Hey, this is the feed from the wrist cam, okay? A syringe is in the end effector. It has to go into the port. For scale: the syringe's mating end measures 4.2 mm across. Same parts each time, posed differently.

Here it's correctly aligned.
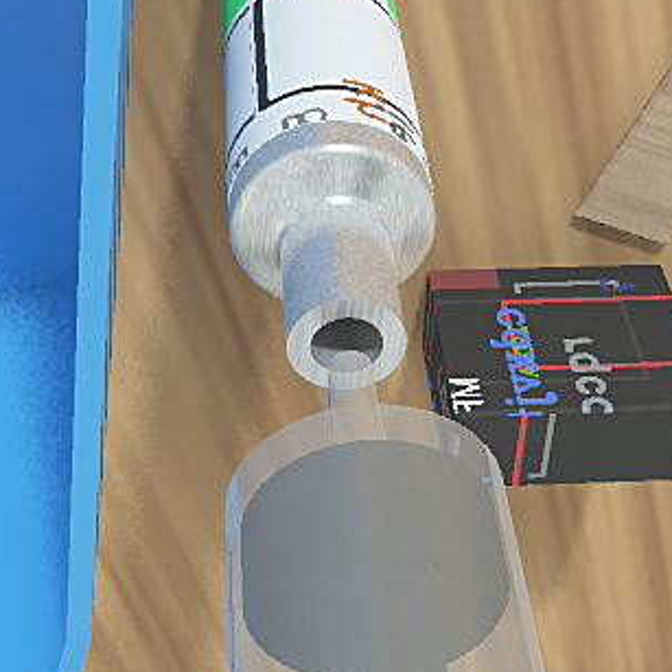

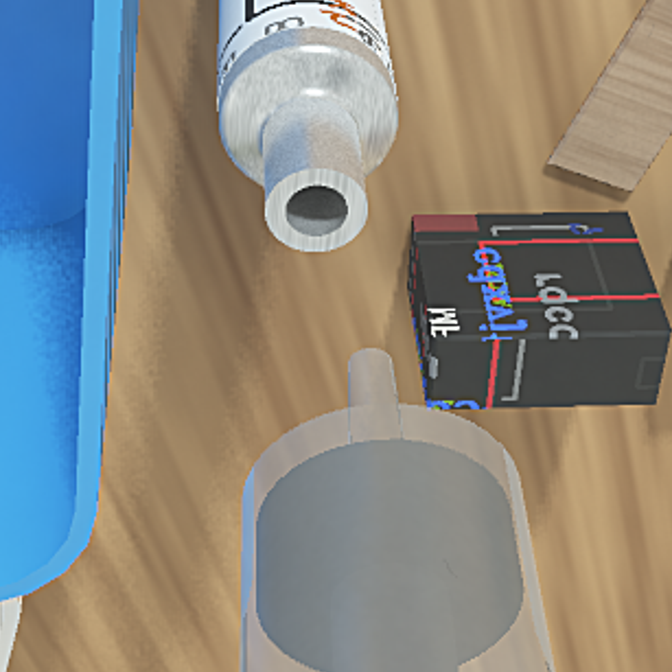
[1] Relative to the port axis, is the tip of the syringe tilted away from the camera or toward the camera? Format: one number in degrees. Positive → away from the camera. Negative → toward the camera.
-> -1.2

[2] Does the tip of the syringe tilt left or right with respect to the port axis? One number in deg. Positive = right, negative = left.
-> +1.3

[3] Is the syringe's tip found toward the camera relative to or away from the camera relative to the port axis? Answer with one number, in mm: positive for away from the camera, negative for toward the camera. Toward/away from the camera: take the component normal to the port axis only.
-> -2.8

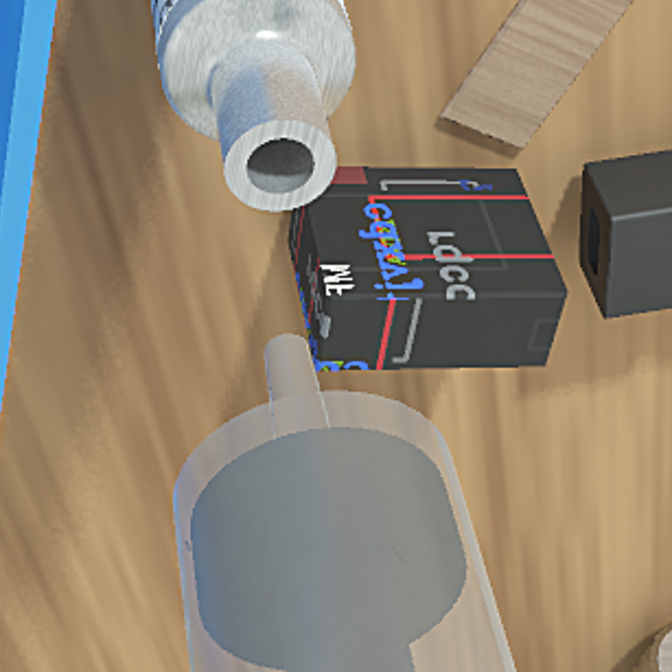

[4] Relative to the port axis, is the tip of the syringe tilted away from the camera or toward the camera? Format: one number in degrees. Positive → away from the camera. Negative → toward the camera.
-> +0.1

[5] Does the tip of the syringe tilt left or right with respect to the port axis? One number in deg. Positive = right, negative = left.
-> -0.4

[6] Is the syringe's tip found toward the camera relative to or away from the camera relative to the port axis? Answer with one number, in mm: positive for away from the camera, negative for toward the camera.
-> +3.5

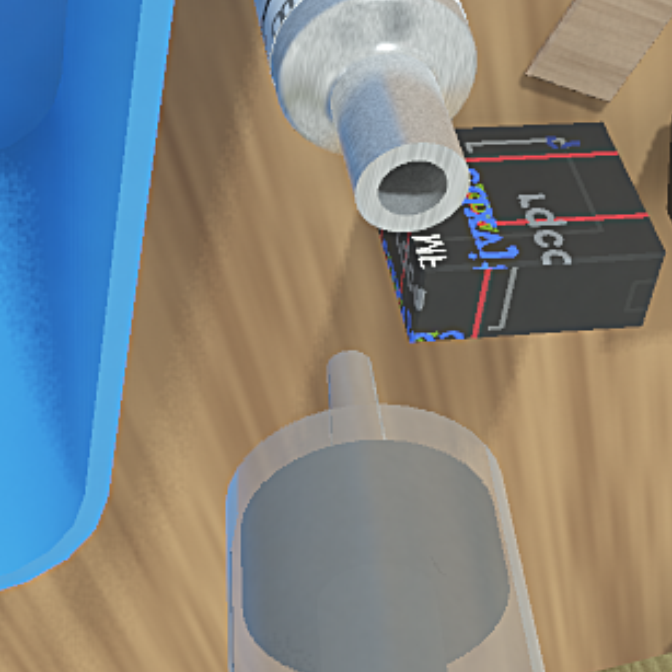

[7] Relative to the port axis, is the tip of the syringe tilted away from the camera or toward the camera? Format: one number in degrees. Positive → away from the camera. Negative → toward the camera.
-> +6.2

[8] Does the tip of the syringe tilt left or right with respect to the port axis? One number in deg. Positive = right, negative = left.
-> +4.2

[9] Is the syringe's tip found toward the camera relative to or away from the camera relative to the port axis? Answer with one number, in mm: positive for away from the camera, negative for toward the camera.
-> +4.8

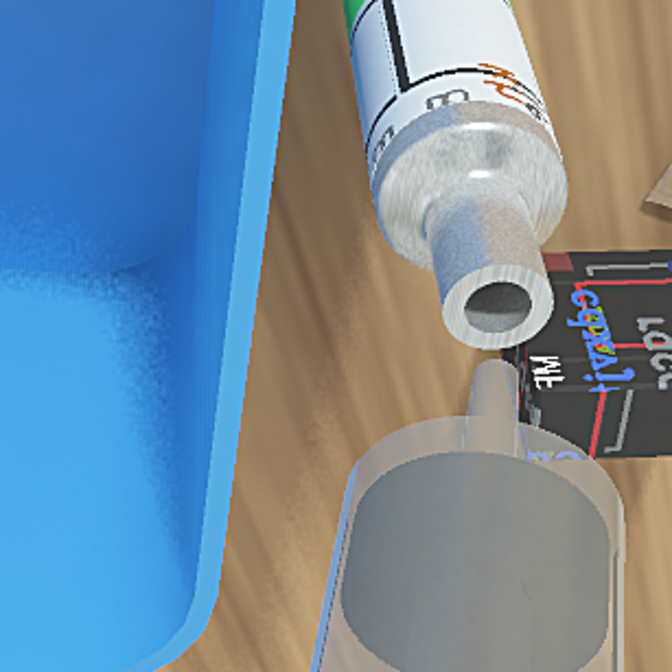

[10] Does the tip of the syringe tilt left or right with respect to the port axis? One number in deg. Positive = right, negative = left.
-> +12.8

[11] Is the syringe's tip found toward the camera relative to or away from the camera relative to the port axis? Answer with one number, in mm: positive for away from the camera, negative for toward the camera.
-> -3.5
